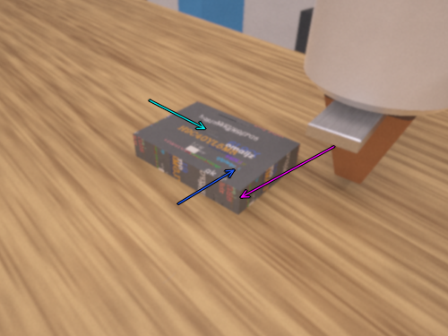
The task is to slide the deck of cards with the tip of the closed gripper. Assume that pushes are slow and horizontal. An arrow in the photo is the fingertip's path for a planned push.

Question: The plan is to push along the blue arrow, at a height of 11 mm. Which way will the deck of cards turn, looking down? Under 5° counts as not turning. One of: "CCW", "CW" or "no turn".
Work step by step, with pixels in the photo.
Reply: The push goes from [178, 203] to [233, 170].
In the photo, it goes mostly right.
The center of mass is at [215, 150].
The push's line passes below the center of mass.
Pushing right, below the center of mass, turns it counterclockwise.
Answer: CCW
